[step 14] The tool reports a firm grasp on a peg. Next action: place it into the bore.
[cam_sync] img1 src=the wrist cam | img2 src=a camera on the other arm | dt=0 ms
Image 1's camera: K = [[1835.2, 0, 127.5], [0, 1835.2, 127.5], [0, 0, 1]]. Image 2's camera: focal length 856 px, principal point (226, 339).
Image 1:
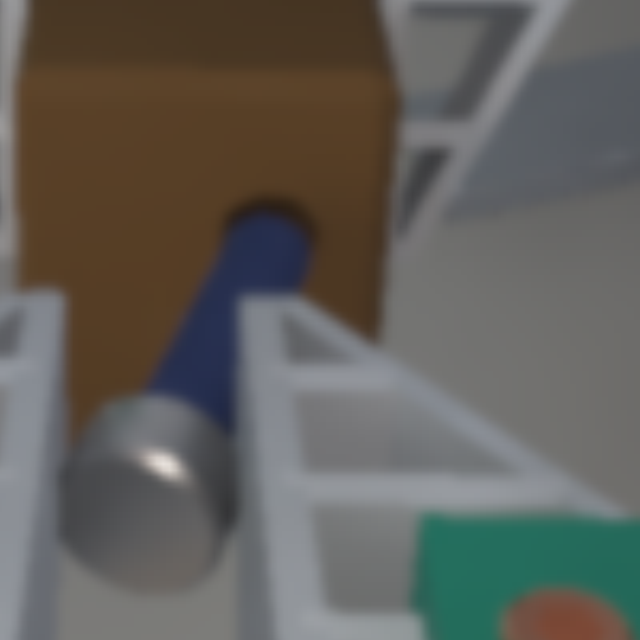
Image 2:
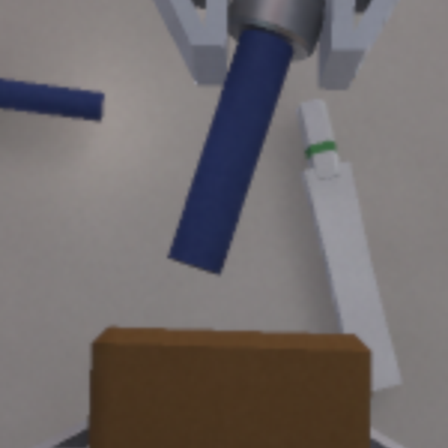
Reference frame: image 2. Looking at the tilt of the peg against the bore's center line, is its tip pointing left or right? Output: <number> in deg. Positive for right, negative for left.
-16

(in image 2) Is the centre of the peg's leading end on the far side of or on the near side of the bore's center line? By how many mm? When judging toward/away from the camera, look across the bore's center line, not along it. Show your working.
Image 2: tip at (194, 266), bore at (187, 331)
Image 1: tip at (268, 254), bore at (270, 239)
Let g be the gap along the axis, d the offset away from image 2's camera, and s the offset to the right in image 2
s ≈ 0.5 mm
In image 2 it looks 7.3 mm out along the axis: 1.0 g - 0.02 d = 7.3
In image 1 it looks 1.0 mm out along the axis: 0.55 g + 0.84 d - 0.06 s = 1.0
Solving: g = 7.2 mm, d = -3.5 mm
So: 3.5 mm to the near side

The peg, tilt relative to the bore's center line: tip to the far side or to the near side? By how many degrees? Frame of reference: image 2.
3 deg to the far side
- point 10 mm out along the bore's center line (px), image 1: (276, 316)
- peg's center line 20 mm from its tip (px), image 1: (191, 409)
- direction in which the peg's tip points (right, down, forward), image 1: [0.31, -0.43, 0.85]
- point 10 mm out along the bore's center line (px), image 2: (190, 244)
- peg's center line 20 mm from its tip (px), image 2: (250, 94)
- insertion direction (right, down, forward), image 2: [-0.03, 1.00, -0.01]
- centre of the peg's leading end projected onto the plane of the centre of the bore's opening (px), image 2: (191, 331)
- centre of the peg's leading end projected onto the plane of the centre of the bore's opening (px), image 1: (264, 201)
